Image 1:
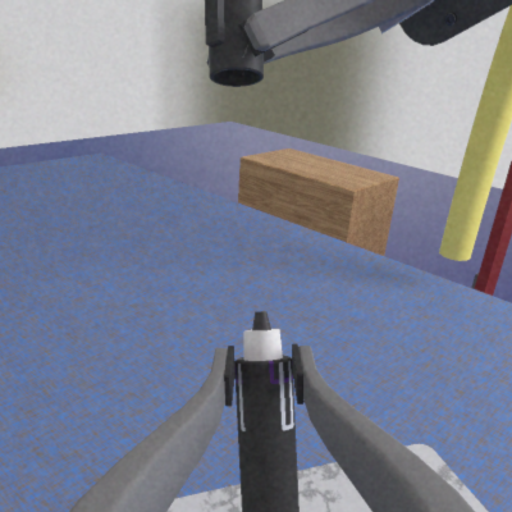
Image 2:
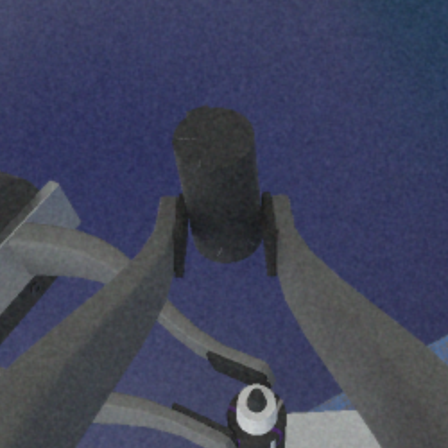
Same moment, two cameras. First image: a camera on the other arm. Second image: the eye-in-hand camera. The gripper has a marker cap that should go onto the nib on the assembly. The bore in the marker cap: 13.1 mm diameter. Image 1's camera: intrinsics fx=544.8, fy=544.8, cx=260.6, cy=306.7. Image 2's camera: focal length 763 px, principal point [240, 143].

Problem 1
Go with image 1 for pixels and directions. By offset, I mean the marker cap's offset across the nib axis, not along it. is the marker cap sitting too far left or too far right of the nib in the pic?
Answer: too far left

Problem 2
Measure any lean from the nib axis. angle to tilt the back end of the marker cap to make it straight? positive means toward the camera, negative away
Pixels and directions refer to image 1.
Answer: -3°

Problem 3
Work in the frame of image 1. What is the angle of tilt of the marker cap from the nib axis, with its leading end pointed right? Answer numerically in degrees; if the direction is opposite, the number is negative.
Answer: -2

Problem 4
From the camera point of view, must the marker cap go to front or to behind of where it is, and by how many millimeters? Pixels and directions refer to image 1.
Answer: To behind, 8.5 mm
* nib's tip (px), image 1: [260, 311]
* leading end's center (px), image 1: [236, 78]
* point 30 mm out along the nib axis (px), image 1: [255, 210]
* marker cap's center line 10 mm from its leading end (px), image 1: [235, 40]
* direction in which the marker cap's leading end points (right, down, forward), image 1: [0.02, 1.00, 0.07]
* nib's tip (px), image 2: [256, 394]
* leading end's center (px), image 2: [228, 233]
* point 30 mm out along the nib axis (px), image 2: [255, 342]
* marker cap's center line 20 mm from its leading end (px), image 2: [219, 175]
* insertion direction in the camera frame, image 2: [0.02, 0.66, 0.75]
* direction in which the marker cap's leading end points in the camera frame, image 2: [0.08, 0.66, 0.75]
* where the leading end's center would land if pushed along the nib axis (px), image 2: [236, 368]
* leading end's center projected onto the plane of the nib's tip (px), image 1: [248, 313]

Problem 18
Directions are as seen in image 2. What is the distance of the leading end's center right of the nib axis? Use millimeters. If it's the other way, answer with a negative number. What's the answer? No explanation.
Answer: -5.3

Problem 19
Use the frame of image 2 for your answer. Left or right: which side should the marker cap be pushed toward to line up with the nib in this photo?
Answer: right
